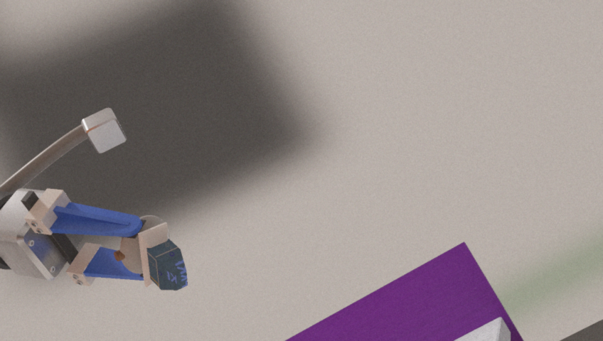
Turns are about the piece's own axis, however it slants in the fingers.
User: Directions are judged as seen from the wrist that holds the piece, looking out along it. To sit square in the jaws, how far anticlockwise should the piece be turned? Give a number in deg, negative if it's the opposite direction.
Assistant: -19

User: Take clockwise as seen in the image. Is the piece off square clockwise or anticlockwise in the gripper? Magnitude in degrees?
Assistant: 19 degrees clockwise

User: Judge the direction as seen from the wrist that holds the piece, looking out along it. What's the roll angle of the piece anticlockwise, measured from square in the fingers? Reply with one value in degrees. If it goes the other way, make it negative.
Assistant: 19
